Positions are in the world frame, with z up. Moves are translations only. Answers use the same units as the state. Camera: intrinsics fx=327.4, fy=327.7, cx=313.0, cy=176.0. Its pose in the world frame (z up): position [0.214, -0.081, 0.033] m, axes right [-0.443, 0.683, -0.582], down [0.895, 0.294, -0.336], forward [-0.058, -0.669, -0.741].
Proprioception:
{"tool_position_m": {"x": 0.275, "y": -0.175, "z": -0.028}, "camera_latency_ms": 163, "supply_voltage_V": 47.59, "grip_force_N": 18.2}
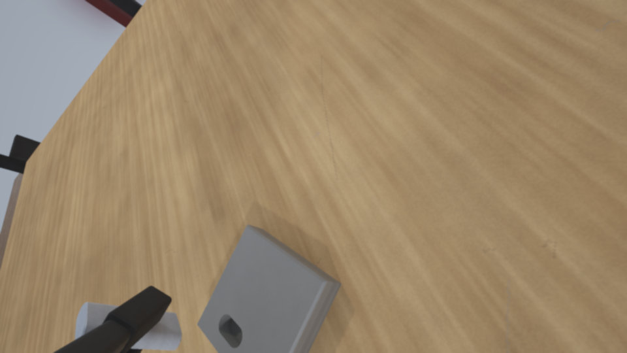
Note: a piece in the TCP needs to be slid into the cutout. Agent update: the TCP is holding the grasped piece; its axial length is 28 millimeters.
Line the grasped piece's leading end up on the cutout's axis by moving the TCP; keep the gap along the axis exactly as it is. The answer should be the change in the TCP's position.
{"x": -0.001, "y": 0.001, "z": 0.000}

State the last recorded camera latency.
163 ms

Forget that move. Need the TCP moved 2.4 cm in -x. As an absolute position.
{"x": 0.251, "y": -0.175, "z": -0.028}
